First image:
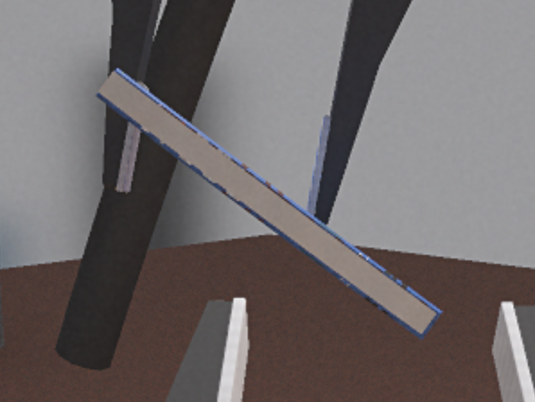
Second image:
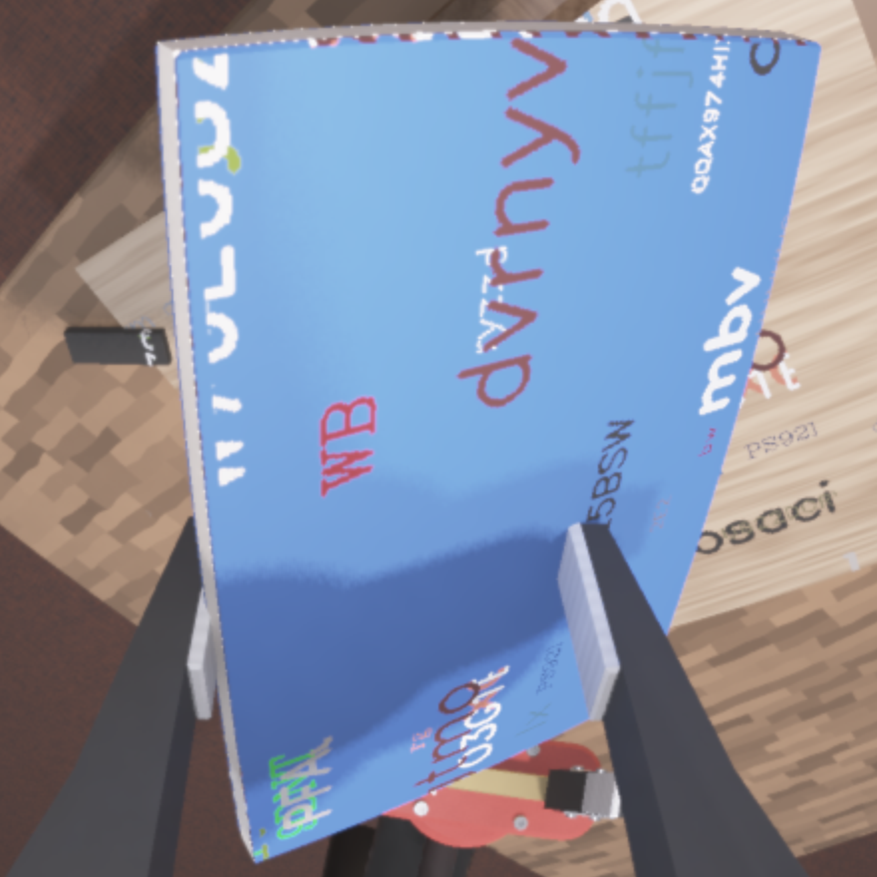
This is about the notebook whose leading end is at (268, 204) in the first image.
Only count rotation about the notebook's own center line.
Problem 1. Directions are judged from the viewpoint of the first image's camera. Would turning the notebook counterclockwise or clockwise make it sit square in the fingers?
counterclockwise
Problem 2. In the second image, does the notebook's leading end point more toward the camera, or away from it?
away
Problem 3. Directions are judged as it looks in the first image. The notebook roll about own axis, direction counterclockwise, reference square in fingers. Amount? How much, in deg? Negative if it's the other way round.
-26.7
